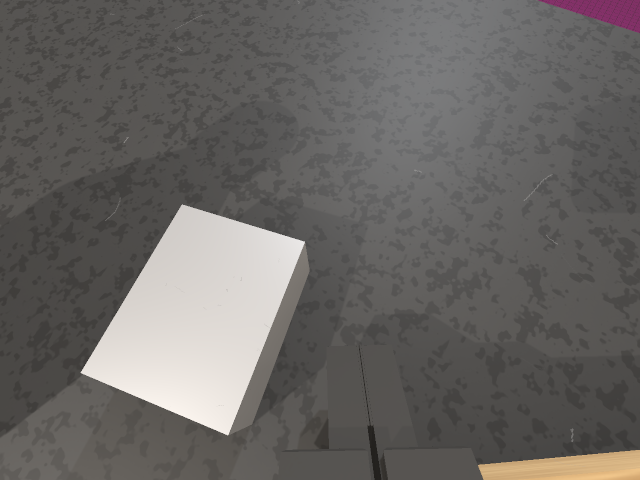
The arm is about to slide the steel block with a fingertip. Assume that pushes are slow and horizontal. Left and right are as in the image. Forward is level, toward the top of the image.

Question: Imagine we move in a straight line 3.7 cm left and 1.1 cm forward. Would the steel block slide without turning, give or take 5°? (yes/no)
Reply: yes

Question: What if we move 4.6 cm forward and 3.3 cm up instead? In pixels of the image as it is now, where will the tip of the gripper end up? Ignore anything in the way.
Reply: (359, 191)

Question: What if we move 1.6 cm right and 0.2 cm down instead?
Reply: (404, 362)
